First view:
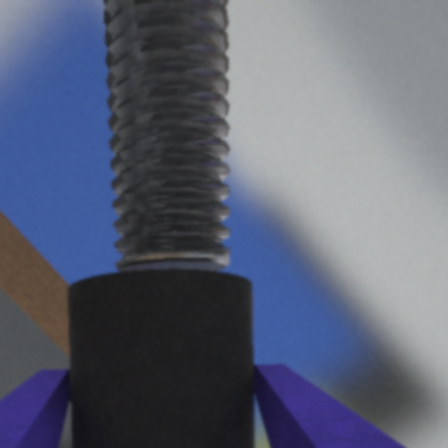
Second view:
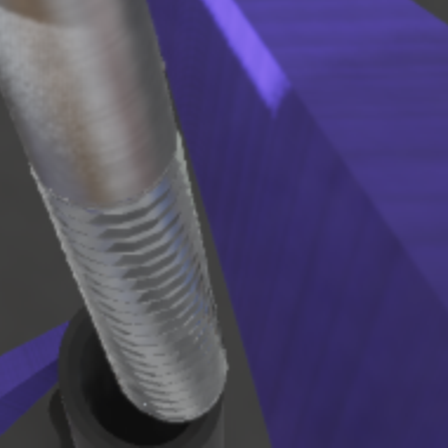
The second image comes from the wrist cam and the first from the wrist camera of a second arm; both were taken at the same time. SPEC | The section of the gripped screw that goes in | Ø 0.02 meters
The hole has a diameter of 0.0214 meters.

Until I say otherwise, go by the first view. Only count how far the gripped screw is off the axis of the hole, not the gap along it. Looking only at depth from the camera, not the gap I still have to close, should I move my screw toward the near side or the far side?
Toward the near side.
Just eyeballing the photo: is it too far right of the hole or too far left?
It's too far right.
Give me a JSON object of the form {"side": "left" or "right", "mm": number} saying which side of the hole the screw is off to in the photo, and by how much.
{"side": "right", "mm": 2}
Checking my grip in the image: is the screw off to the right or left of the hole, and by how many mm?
Right, 2 mm
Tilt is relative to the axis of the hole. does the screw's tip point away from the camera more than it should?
yes
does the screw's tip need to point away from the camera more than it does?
no
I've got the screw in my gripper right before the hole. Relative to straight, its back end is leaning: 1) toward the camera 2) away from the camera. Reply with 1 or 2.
1
